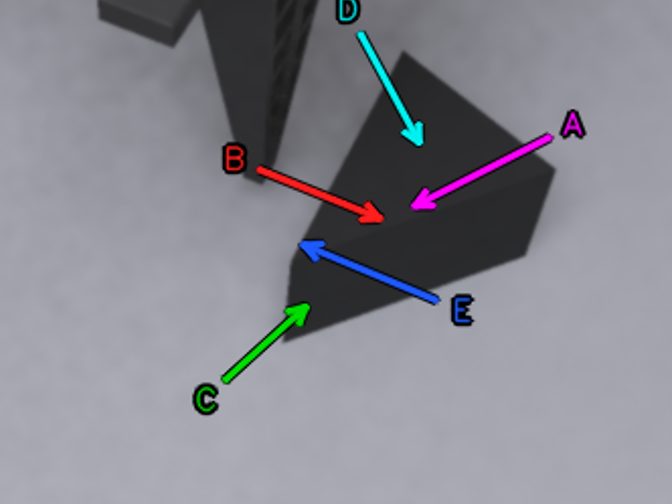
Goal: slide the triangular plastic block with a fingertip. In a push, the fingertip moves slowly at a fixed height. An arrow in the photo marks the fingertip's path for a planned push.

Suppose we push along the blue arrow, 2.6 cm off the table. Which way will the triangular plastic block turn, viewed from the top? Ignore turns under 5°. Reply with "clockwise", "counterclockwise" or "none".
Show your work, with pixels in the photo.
The push goes from (435, 300) to (304, 245).
In the photo, it goes mostly left.
The center of mass is at (408, 202). Projected to the push's height, it's at (412, 183).
The push's line passes below the center of mass.
Pushing left, below the center of mass, turns it clockwise.
Answer: clockwise
